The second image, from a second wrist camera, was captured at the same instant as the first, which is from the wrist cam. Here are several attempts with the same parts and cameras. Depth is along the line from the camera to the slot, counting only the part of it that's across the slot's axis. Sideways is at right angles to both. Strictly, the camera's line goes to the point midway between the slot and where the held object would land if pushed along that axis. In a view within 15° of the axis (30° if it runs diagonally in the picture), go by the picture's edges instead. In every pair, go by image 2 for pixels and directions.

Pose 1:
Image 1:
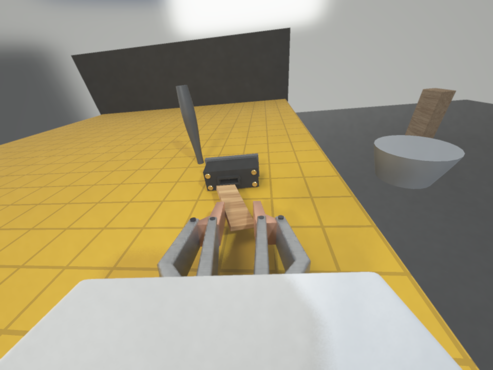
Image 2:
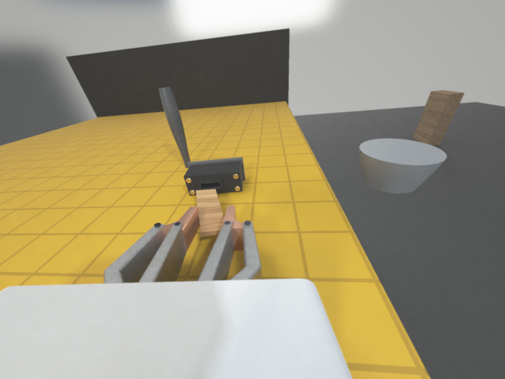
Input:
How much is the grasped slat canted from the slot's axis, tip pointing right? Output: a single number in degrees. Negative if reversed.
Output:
-15
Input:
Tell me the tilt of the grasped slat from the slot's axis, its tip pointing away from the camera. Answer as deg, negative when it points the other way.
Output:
9
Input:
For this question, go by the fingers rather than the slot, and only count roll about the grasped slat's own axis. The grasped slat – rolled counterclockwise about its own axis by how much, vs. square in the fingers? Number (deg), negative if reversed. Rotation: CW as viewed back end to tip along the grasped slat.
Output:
-7
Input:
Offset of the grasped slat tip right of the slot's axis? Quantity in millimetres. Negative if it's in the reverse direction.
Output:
-2.8
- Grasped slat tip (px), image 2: (205, 191)
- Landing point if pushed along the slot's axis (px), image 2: (208, 185)
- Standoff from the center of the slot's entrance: 13.8 mm

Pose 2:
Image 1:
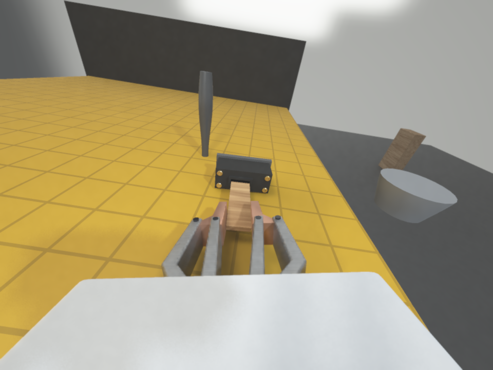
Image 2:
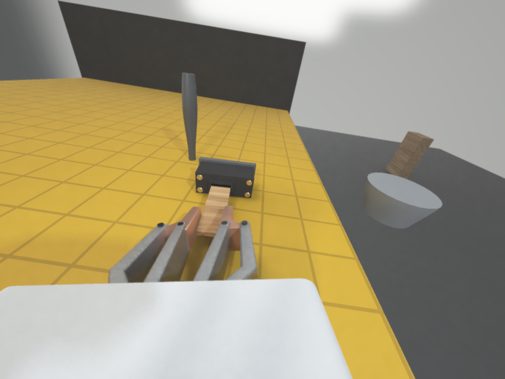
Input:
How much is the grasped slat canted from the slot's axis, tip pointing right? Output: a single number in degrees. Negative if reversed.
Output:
0
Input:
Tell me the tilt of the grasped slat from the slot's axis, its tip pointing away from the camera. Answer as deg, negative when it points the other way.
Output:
0
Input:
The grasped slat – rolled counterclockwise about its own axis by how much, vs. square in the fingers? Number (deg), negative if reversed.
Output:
-9
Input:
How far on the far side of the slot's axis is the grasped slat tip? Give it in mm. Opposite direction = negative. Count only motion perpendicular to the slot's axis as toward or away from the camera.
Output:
0.3
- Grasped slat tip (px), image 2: (220, 188)
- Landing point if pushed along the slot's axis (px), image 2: (221, 187)
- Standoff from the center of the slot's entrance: 3.3 mm

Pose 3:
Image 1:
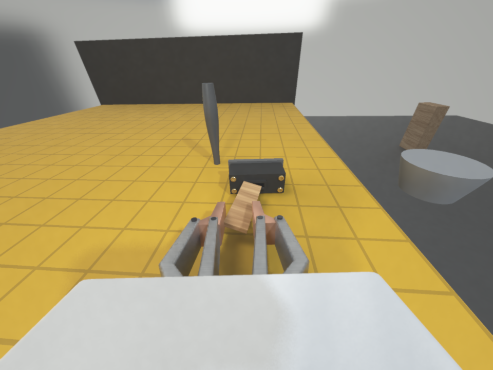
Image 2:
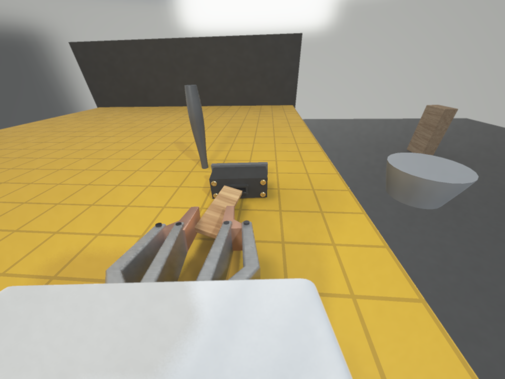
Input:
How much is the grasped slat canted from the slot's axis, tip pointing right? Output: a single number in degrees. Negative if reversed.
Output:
15
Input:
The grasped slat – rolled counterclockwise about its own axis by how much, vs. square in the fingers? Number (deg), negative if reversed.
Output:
-12
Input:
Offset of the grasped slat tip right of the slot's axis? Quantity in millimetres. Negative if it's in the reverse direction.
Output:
-3.5
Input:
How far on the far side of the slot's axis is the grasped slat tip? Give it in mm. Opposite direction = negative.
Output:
-2.6
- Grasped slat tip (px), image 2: (233, 189)
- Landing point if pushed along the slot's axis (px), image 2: (233, 188)
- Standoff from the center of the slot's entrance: 3.8 mm

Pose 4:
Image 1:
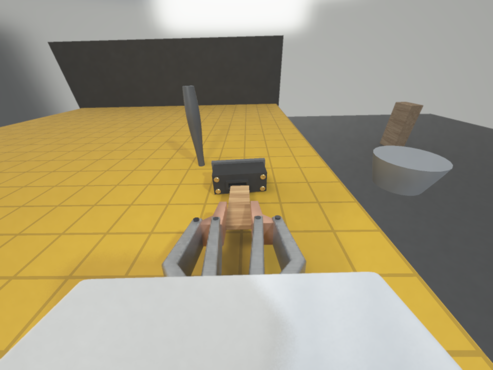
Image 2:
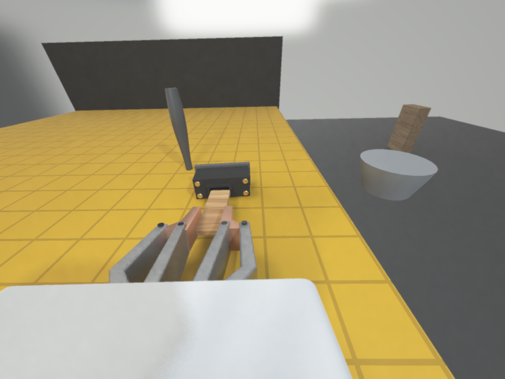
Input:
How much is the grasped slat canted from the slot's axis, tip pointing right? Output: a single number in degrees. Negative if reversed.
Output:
5
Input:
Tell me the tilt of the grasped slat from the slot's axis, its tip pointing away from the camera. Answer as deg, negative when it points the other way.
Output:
4
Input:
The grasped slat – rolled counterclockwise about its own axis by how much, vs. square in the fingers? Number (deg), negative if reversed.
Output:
0
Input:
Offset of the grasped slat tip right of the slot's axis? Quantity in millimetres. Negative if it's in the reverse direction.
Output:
2.0
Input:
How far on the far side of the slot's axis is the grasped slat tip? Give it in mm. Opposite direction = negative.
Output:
-2.7
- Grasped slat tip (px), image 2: (220, 192)
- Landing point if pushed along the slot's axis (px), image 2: (221, 188)
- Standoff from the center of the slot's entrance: 8.8 mm
